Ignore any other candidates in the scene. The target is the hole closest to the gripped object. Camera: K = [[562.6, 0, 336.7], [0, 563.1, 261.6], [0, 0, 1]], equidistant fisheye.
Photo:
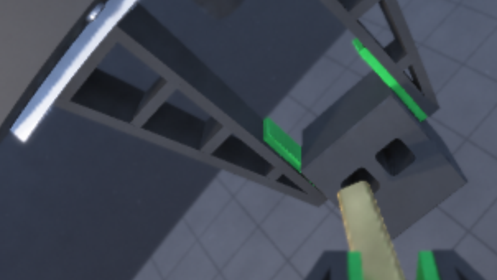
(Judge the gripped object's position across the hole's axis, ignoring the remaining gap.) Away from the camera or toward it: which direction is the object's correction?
Away from the camera.

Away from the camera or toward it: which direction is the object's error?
Toward the camera.

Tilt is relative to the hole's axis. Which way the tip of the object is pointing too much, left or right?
It points too much to the left.

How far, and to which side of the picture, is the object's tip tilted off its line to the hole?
3.2° to the left

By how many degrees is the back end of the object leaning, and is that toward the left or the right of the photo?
3.2°, toward the right.

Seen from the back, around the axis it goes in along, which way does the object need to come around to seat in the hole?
Counterclockwise

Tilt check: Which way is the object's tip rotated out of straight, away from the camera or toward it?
The tip is rotated 2.0° away from the camera.

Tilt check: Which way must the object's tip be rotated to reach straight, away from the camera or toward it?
The tip must be rotated 2.0° toward the camera.

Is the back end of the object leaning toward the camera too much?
Yes

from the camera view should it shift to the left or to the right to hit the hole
to the right

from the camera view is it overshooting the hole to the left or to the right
to the left
